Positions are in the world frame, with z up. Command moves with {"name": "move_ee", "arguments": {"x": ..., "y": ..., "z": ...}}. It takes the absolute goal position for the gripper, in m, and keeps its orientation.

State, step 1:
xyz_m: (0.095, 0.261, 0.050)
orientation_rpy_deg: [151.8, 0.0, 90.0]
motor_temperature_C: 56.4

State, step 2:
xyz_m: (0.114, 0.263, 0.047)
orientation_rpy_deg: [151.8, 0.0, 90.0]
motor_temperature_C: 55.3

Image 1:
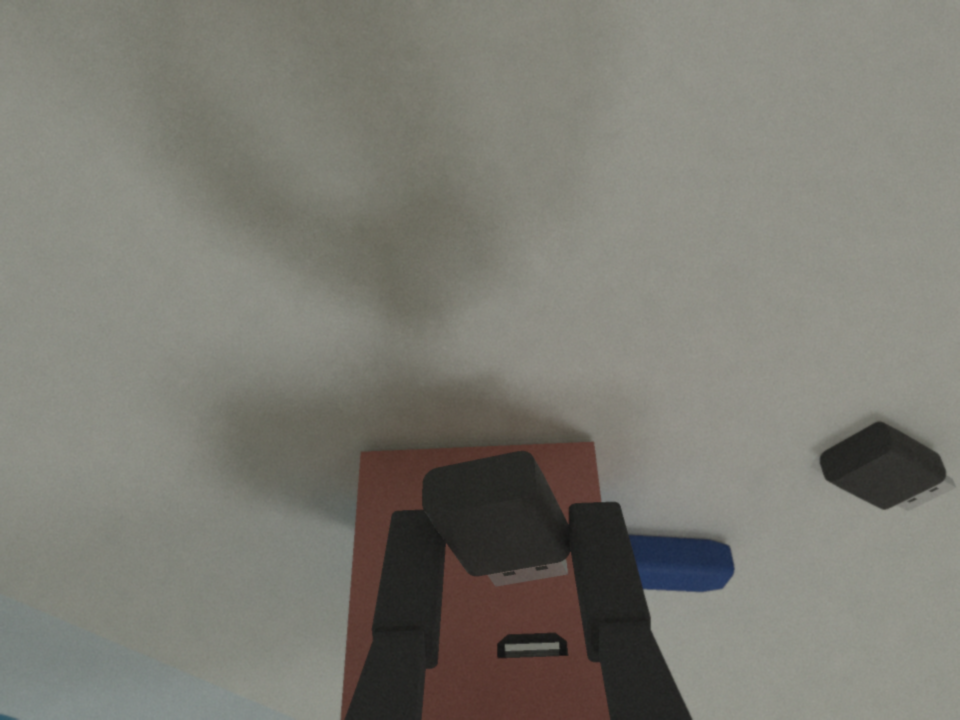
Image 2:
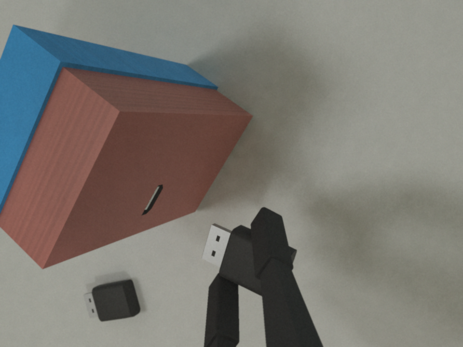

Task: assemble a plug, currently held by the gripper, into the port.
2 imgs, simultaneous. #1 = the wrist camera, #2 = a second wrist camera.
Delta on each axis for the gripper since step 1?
(0.019, 0.002, -0.003)
